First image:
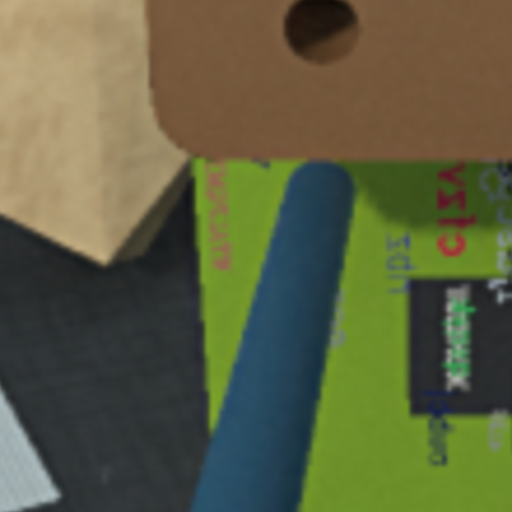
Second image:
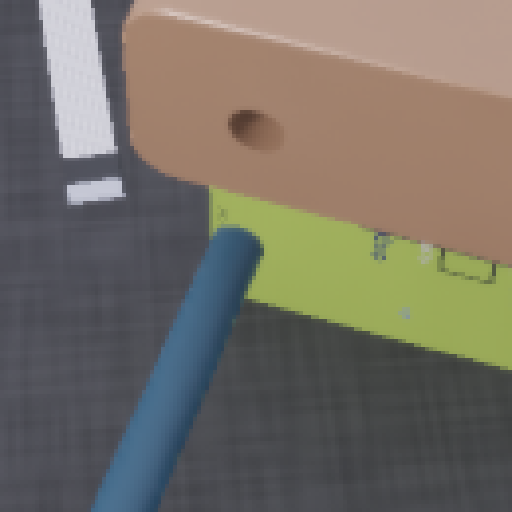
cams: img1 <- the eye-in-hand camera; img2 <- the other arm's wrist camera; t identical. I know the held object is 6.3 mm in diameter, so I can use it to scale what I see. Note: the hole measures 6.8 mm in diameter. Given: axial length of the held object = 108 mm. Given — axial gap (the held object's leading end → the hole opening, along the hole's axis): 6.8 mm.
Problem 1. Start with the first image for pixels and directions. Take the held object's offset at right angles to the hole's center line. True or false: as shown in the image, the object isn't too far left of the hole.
True
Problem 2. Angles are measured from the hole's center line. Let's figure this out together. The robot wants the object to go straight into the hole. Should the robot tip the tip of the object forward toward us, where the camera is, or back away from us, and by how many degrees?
Forward toward us, 5 degrees.
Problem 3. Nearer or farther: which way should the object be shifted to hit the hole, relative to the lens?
Nearer
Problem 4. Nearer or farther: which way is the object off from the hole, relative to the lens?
Farther
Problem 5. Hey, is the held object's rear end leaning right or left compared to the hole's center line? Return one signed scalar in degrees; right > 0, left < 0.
-1
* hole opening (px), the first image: (321, 28)
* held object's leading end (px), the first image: (320, 193)
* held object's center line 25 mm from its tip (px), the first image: (294, 306)
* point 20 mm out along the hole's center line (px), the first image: (302, 114)
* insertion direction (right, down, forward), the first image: [0.00, -0.38, 0.92]
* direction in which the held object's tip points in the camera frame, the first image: [0.00, -0.30, 0.95]
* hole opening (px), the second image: (257, 131)
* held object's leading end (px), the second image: (238, 244)
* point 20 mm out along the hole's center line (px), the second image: (199, 270)
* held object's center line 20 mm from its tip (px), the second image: (181, 377)
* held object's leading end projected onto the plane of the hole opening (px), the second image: (256, 200)
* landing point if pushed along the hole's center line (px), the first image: (326, 161)
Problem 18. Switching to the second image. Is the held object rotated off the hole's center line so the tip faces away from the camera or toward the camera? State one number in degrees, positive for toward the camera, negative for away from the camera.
-5
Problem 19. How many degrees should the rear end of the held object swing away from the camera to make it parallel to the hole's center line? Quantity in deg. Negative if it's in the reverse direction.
+5
